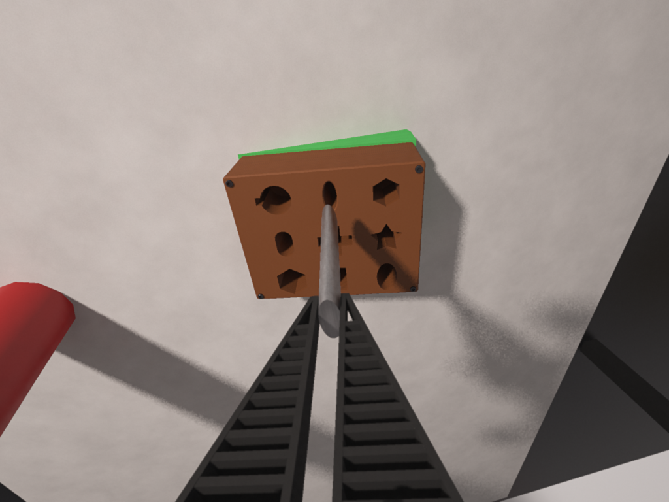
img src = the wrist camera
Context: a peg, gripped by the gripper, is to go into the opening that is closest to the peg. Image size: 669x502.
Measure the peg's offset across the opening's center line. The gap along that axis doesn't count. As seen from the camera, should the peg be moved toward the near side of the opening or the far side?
near
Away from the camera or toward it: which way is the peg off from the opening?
away
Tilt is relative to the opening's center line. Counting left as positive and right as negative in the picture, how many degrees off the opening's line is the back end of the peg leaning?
-3°
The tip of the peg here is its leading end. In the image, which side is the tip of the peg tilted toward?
Left
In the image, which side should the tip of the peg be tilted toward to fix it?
Right
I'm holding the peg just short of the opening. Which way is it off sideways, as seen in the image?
Right.
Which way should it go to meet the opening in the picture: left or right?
Left
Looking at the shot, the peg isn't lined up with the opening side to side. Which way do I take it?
Left
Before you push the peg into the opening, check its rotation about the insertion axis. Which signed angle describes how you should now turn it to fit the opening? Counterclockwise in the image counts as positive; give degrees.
-3°
